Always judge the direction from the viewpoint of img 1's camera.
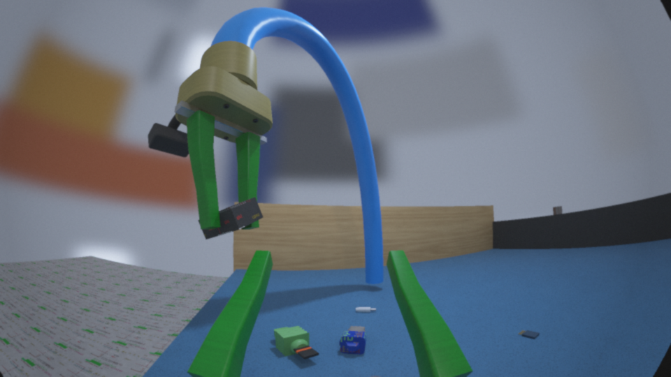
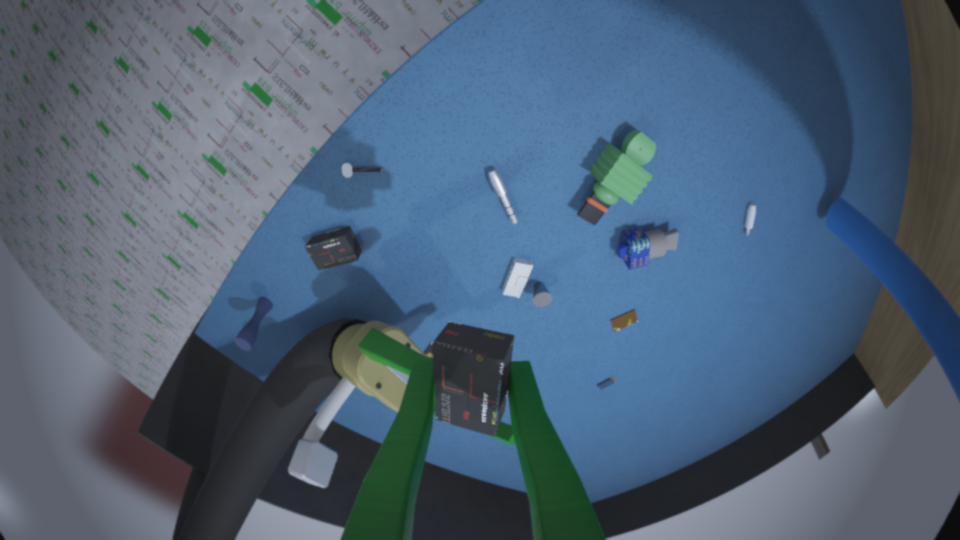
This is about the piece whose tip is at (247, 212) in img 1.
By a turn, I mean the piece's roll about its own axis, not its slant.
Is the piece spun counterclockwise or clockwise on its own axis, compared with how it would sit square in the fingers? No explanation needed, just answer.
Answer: counterclockwise
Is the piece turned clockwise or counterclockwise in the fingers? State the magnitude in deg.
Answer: 20 degrees counterclockwise
